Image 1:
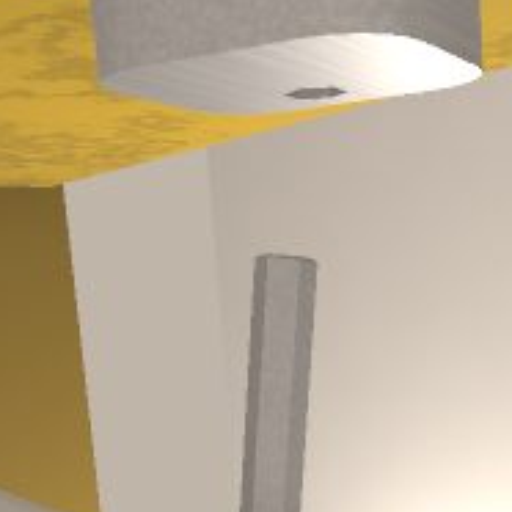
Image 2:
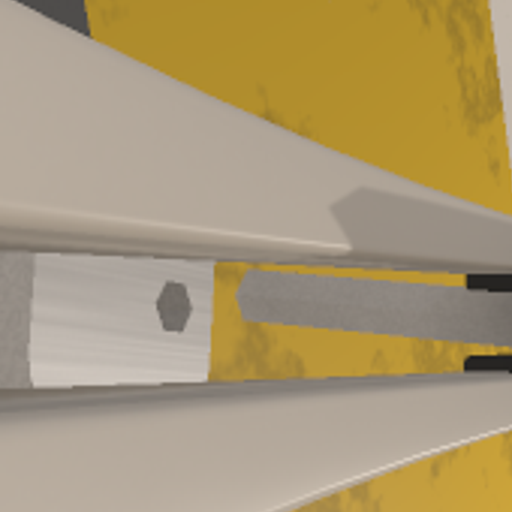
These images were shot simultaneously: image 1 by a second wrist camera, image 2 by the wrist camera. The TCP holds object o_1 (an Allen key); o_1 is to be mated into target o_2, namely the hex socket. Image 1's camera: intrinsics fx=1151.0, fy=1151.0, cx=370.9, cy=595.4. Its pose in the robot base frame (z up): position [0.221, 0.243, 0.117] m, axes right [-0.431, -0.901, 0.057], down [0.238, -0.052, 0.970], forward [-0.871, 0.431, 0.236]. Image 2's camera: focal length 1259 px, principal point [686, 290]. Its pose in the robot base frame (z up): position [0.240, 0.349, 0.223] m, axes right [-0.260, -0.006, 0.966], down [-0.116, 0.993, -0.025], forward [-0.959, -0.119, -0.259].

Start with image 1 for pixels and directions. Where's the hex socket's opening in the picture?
[316, 93]

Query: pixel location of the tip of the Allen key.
[286, 257]

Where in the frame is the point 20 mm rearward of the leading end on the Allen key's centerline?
[277, 399]

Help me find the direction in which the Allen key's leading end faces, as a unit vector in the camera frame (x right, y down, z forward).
[0.08, -0.98, -0.20]

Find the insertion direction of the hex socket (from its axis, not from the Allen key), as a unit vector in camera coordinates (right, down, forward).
[-0.06, -0.97, -0.24]

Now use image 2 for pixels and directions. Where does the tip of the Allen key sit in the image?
[252, 295]

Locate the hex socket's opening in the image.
[174, 306]

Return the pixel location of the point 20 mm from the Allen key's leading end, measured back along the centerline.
[362, 305]

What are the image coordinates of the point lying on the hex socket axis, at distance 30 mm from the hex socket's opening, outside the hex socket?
[334, 302]

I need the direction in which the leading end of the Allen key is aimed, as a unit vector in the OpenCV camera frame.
[-0.93, -0.07, 0.36]

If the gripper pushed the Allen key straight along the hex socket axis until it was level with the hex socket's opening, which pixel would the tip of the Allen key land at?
[123, 298]

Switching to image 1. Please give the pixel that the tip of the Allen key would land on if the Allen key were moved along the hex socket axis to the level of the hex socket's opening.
[273, 80]

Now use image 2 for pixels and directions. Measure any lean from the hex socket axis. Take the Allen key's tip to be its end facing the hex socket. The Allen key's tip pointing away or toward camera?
away

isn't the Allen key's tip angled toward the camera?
no

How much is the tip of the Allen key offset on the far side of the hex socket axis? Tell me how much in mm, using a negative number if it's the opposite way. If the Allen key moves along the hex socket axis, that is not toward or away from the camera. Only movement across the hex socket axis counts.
-12.2

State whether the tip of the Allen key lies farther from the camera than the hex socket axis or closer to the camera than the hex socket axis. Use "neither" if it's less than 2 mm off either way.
Closer

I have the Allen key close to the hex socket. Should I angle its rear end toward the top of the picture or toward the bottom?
Top

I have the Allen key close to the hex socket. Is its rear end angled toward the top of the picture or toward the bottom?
Bottom

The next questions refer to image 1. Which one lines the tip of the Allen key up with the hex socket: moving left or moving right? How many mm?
5.8 mm right

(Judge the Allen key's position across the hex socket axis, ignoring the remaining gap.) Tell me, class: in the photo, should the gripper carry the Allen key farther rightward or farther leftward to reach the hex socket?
It should carry it farther rightward.

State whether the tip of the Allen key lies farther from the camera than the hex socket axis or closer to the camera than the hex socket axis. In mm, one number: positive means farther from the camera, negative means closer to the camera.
-10.8

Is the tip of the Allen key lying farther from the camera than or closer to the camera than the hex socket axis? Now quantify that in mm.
10.8 mm closer
